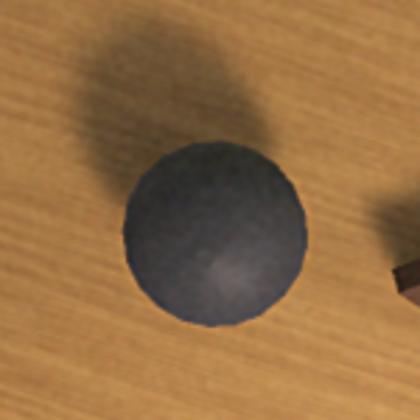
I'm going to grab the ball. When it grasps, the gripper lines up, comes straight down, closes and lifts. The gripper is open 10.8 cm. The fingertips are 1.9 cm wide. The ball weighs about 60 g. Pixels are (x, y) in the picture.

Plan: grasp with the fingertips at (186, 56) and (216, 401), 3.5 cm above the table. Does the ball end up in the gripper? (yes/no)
yes
